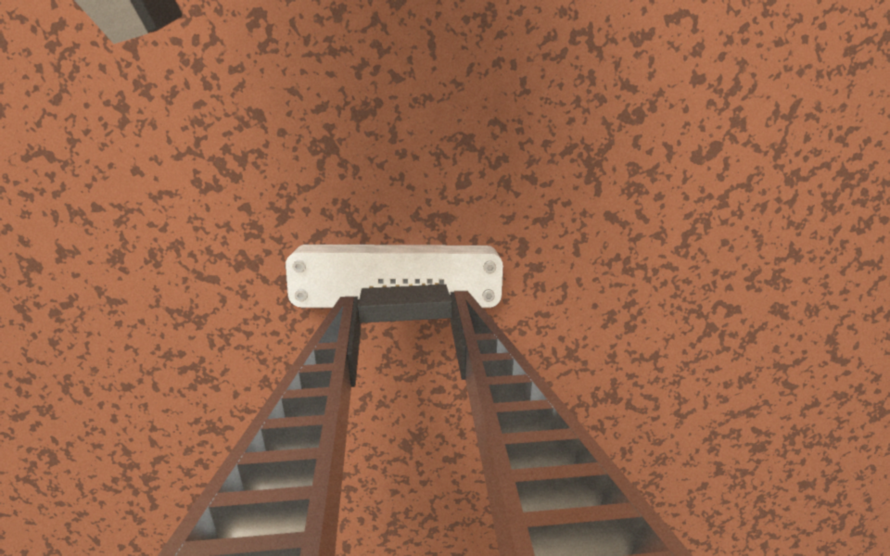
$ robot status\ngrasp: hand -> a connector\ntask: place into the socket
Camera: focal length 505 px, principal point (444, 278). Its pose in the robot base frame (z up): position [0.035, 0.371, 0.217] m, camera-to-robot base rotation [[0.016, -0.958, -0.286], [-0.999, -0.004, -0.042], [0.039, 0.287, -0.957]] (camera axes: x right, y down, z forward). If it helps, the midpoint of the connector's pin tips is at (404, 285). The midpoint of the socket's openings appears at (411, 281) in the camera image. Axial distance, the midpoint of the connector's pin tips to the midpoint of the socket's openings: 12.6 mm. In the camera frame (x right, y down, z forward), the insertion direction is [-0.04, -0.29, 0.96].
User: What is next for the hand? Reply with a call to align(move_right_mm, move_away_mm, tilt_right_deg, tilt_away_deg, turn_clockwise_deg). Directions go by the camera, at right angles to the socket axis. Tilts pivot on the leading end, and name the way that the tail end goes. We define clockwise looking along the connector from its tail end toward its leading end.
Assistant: align(2.7, 1.9, -3, 1, 2)
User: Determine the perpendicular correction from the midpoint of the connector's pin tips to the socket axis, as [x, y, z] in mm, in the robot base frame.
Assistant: [-2.2, -2.5, 0.0]
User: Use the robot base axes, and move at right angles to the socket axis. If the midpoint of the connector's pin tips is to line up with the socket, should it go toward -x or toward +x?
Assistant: -x
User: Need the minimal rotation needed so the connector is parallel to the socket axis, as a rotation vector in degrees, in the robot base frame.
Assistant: [-3, 0, 0]
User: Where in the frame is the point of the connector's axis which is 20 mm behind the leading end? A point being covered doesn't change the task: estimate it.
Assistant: (404, 302)
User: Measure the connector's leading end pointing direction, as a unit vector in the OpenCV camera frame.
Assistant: [-0.09, -0.28, 0.96]
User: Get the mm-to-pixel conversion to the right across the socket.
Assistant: 2.4
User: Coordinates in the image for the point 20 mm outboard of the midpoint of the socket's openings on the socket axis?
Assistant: (410, 297)
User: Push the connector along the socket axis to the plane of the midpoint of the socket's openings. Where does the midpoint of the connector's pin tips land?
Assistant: (405, 276)
